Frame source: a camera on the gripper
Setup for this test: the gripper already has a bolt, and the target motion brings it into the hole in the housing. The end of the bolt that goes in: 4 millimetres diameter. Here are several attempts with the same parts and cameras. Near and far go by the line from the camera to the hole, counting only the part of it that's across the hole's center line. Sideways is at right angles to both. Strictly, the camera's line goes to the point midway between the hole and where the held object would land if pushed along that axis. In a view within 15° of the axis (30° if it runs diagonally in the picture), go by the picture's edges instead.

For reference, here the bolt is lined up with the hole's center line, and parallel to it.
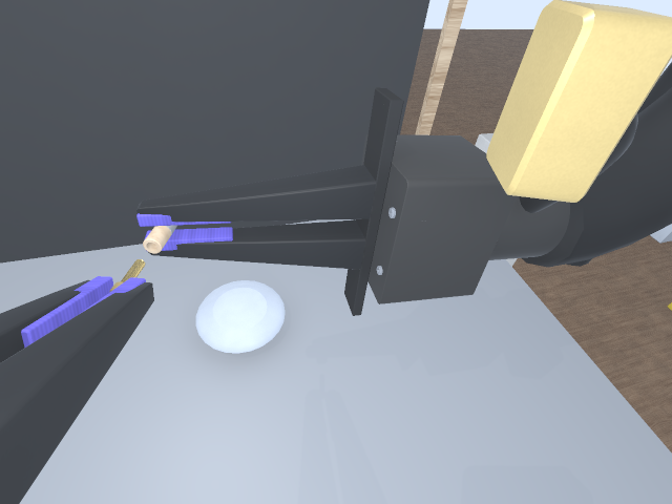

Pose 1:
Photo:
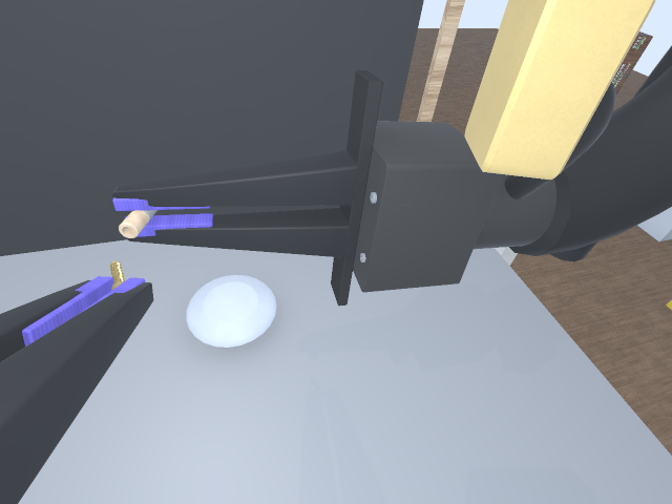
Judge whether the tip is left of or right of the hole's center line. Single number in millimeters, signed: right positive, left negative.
4
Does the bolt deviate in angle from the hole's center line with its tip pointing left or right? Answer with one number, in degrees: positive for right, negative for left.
-24
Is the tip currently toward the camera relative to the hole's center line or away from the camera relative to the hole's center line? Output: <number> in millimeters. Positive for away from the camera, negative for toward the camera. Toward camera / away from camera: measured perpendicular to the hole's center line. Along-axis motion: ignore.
4
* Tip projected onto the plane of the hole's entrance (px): [132, 243]
